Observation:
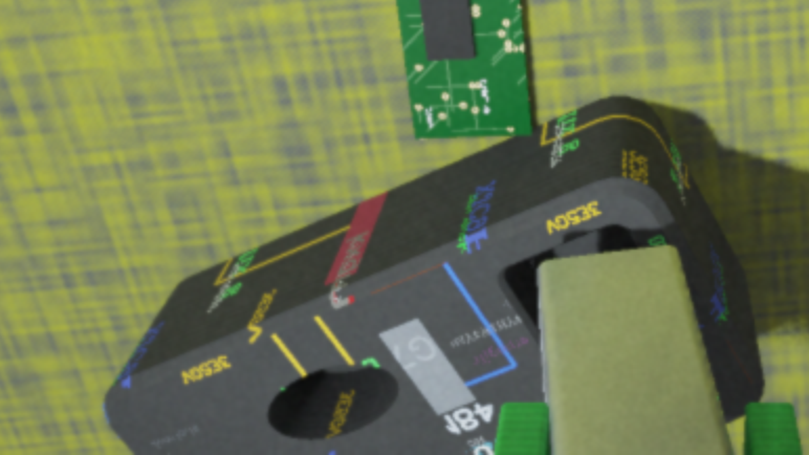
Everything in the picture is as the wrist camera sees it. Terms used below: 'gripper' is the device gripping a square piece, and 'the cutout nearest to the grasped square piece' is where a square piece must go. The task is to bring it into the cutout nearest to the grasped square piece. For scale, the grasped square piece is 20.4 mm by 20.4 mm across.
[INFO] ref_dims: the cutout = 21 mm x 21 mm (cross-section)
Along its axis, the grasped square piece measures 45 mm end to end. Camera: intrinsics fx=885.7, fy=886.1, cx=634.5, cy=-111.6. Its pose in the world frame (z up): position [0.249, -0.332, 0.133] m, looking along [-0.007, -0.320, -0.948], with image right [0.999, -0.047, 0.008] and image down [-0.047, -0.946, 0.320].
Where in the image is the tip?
(609, 305)
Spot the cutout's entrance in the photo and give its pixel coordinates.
(590, 299)
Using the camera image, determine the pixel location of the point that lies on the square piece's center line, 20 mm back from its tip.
(631, 433)
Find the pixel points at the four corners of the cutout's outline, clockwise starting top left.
(497, 274), (621, 224), (681, 324), (561, 370)
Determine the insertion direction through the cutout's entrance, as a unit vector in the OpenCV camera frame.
[-0.01, -0.32, 0.95]
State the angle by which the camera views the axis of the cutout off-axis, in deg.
43.5 degrees
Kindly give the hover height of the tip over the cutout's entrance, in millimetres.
5.0 mm
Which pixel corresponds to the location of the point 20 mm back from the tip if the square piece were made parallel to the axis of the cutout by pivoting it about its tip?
(605, 427)
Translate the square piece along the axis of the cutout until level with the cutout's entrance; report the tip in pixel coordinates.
(609, 280)
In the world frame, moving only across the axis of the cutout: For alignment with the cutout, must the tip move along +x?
no
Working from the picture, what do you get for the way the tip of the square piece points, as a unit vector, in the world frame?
[-0.15, 0.08, -0.98]
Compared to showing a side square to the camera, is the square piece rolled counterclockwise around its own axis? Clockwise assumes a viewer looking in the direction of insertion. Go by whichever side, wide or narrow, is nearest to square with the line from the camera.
no
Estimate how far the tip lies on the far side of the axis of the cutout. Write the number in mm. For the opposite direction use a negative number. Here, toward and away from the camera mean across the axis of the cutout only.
-3.8
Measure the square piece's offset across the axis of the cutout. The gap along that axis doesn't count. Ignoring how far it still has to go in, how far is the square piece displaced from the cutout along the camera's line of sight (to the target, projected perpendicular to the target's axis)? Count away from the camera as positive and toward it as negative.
-3.8 mm
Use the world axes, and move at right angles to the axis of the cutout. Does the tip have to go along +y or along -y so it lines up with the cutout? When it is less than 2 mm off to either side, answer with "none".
-y
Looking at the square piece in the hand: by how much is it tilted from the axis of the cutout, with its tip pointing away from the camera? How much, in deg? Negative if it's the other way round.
-3.8
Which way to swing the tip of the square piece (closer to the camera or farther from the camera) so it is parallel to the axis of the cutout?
farther
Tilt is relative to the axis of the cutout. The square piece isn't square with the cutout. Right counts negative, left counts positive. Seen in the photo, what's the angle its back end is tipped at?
-9.3°
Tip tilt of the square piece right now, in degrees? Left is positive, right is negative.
+9.3°
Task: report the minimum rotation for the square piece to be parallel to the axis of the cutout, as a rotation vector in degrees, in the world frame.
[-5, -9, 0]
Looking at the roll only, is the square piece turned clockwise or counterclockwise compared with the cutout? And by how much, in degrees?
clockwise, 26.0 degrees
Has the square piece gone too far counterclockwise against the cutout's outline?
No
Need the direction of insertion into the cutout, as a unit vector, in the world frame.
[0.00, 0.00, -1.00]
